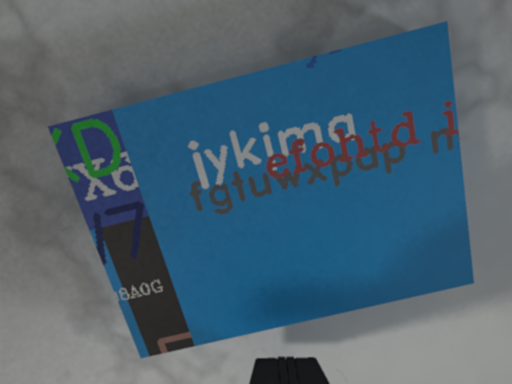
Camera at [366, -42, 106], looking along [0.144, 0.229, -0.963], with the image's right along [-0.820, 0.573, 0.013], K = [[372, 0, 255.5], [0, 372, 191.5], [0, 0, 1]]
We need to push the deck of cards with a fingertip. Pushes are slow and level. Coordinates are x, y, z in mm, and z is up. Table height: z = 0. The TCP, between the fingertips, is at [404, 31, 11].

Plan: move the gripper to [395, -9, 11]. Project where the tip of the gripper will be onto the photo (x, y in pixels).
[232, 252]

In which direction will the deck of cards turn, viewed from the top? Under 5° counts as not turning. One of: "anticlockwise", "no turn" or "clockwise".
clockwise
